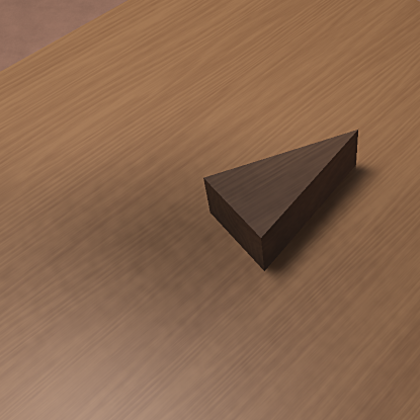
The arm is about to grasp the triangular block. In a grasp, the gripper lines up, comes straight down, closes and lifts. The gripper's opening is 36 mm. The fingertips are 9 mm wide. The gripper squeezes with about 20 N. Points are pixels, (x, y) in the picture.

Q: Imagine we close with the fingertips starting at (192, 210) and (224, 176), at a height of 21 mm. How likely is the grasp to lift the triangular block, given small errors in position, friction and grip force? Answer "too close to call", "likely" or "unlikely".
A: too close to call
